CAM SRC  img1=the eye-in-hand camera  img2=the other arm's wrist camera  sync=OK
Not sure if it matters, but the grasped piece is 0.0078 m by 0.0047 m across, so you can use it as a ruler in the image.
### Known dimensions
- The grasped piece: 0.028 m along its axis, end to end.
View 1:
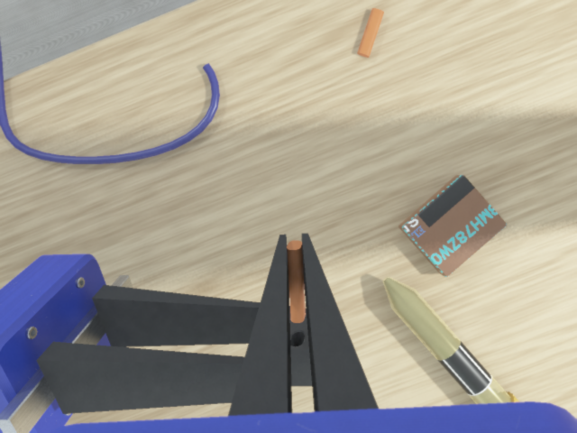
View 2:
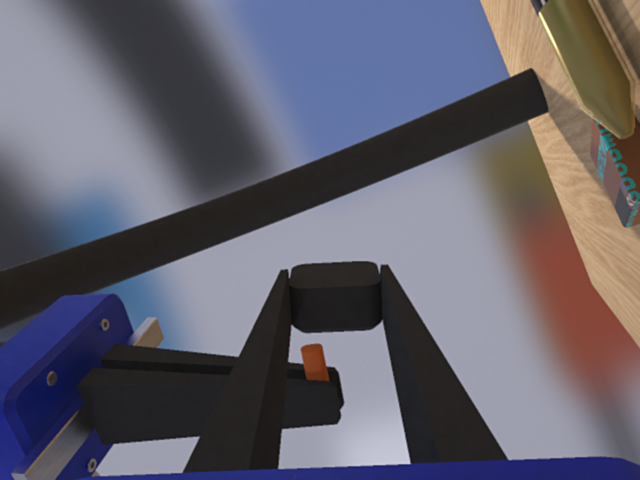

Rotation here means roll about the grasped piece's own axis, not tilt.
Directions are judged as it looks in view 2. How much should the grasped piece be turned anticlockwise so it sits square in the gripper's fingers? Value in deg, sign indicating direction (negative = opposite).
-11
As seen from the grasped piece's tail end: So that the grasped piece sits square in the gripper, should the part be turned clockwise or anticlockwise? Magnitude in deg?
11° anticlockwise
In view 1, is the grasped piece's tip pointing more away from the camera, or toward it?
away
